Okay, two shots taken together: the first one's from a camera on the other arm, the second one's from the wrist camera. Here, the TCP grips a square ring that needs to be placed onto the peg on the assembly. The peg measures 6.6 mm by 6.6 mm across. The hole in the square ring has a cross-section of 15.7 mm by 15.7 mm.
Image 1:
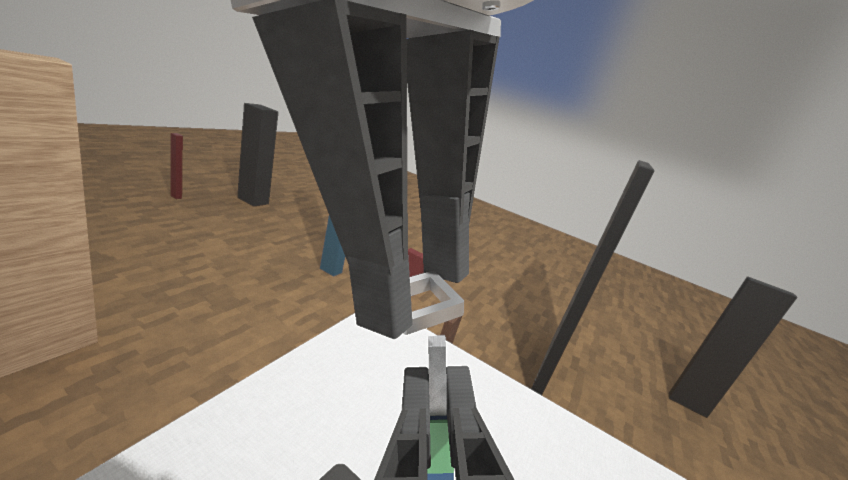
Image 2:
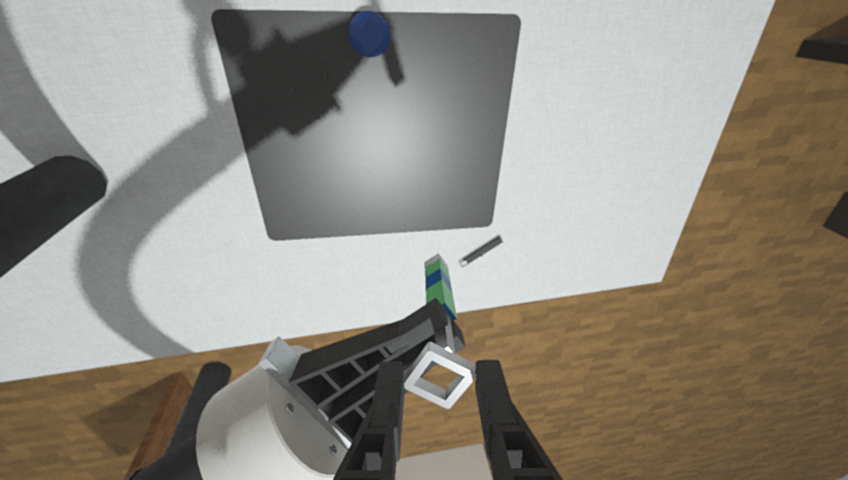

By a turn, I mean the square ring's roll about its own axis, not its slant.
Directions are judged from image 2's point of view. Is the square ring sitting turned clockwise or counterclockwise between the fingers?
clockwise
